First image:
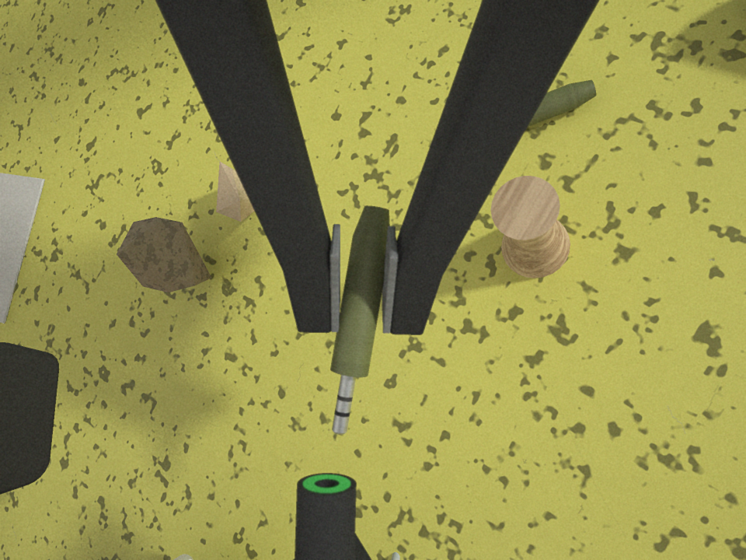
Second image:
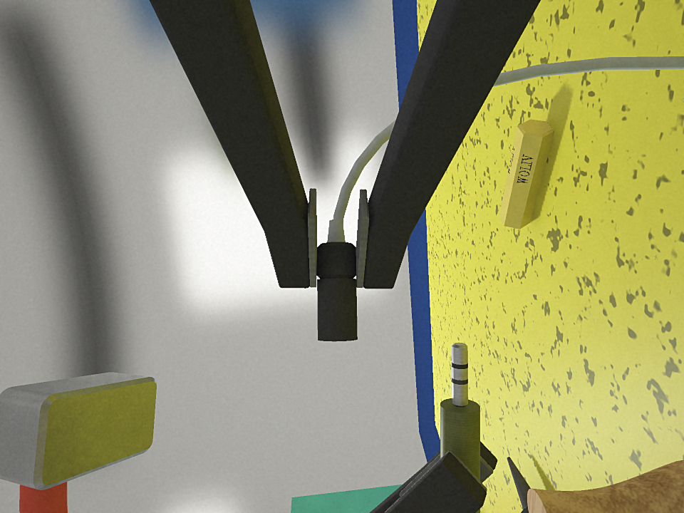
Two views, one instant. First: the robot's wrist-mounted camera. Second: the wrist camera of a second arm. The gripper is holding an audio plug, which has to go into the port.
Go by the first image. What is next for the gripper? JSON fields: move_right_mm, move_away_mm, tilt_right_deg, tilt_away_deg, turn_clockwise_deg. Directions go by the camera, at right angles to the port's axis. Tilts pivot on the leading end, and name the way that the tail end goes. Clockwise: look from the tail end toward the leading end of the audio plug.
{"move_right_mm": -2.0, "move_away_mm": -29.6, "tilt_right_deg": -8, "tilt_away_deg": 4, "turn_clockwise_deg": 0}
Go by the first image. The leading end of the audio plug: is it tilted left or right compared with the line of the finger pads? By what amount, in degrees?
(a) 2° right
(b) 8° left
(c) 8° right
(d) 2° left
b
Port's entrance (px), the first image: [326, 483]
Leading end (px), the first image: [338, 432]
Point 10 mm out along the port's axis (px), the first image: [328, 422]
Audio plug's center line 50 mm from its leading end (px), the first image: [375, 215]
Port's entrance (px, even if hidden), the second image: [337, 339]
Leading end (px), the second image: [459, 343]
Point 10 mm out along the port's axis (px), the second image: [338, 380]
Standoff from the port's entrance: 0.3 mm
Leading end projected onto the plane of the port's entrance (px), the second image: [459, 342]
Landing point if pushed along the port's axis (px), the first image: [338, 434]
